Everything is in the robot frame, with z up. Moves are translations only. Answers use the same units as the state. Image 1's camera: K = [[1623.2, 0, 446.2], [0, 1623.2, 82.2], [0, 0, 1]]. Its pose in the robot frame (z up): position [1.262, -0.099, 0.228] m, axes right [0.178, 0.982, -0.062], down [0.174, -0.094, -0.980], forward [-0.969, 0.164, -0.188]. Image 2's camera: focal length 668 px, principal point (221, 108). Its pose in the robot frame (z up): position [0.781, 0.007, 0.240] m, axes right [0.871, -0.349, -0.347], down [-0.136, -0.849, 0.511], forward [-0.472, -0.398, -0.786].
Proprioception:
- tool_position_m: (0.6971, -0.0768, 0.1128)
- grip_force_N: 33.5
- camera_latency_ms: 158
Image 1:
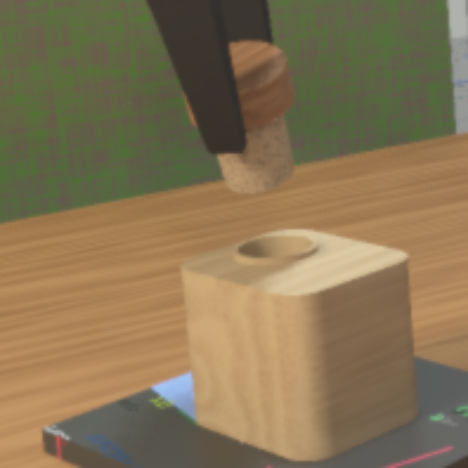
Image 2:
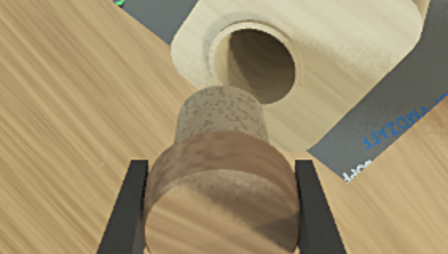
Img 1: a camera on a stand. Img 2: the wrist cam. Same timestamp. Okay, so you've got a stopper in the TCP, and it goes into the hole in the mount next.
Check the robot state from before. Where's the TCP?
(0.6971, -0.0768, 0.1128)

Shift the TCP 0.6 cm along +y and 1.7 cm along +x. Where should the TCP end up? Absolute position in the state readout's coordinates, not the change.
(0.7141, -0.0708, 0.1128)
